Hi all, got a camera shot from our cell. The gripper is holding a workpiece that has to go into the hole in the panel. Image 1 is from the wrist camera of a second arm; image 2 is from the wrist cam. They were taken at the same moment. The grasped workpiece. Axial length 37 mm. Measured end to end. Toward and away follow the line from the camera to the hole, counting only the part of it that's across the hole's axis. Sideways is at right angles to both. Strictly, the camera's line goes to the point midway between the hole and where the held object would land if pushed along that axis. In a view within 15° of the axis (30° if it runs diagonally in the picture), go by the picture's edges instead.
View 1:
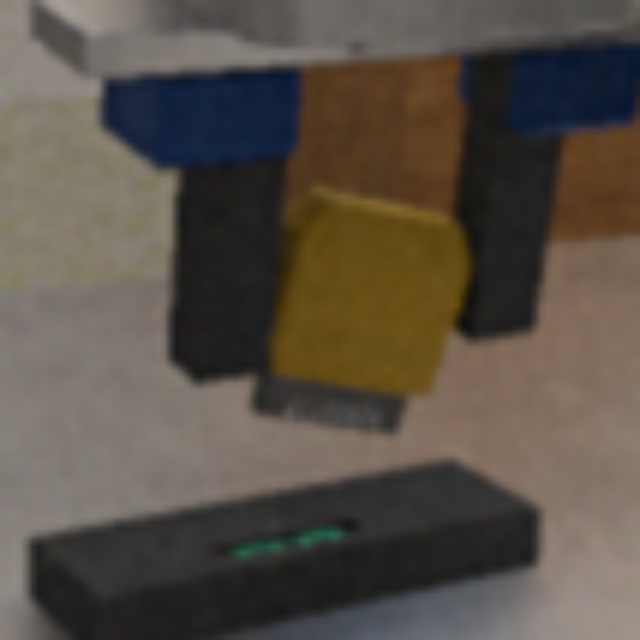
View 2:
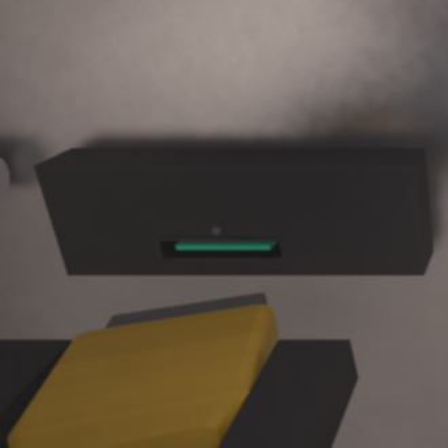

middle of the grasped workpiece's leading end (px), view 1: (323, 422)
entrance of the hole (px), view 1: (289, 537)
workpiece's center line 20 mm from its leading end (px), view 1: (358, 306)
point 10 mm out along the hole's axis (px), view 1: (290, 482)
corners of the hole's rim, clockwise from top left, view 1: (209, 548), (354, 519), (368, 527), (221, 557)
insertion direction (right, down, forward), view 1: [-0.03, 0.91, 0.41]
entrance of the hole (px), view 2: (221, 249)
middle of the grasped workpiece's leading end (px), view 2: (193, 310)
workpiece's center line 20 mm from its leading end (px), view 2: (161, 382)
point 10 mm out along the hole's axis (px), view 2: (196, 272)
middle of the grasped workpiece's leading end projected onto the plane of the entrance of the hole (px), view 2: (243, 257)
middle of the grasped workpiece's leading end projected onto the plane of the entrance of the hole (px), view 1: (321, 537)

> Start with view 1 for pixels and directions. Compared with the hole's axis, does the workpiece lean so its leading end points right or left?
left

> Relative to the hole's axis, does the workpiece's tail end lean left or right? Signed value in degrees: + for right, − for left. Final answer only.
15.0

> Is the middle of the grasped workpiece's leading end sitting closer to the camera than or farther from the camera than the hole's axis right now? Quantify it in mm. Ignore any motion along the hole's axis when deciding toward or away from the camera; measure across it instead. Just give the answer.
0.5 mm farther

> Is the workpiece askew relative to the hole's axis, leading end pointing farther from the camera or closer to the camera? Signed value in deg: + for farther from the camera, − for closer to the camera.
-5.5

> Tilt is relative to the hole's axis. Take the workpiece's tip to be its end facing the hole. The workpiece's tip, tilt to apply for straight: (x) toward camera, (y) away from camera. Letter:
y
